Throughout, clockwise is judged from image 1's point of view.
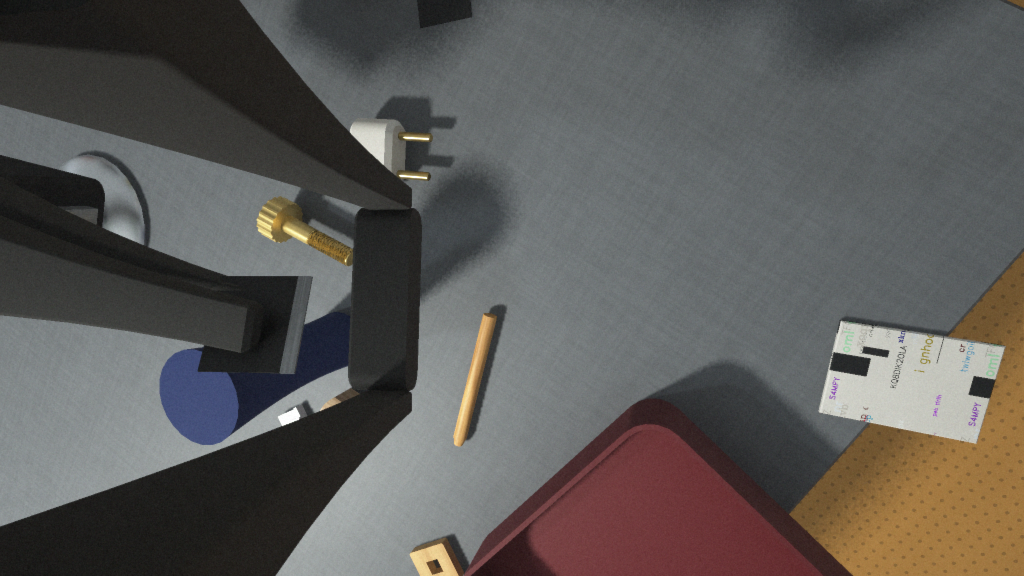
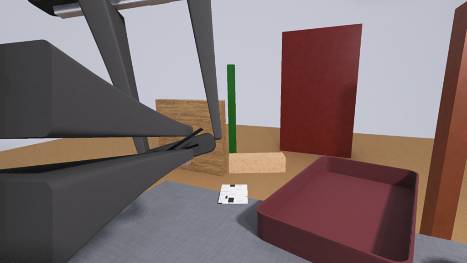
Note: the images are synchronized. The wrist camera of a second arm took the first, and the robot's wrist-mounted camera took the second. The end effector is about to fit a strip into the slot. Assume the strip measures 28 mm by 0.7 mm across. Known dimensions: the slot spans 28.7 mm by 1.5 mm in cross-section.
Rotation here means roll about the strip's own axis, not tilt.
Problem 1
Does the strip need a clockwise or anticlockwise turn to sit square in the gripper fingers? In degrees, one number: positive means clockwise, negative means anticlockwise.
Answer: -32

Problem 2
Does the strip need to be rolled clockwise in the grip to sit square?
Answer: No
